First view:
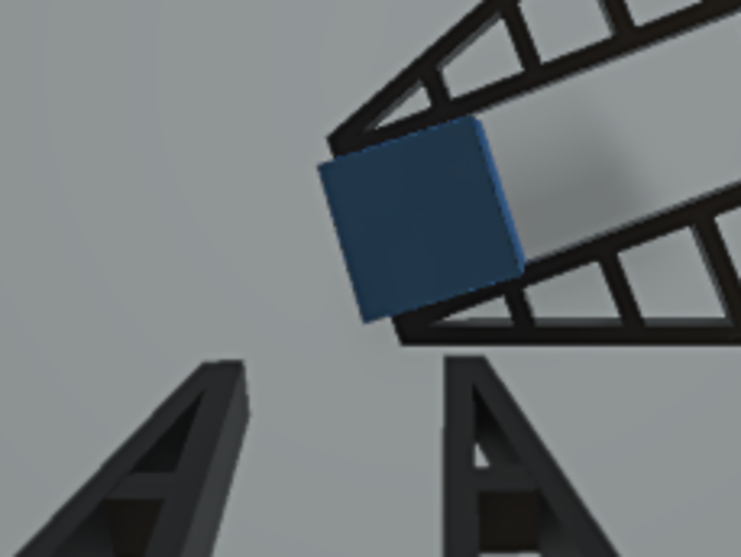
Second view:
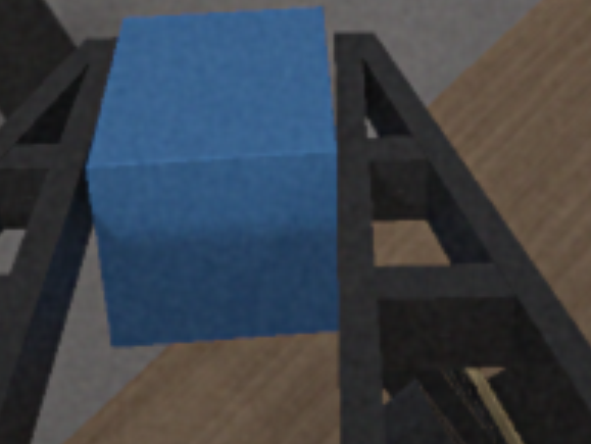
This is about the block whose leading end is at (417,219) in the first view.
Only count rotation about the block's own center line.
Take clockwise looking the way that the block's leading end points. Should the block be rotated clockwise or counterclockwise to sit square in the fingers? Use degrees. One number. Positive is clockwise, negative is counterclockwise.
3
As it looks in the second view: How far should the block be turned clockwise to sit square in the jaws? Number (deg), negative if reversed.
3
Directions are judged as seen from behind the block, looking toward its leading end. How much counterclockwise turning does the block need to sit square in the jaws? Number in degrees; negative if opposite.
-3
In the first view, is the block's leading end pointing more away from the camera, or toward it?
toward
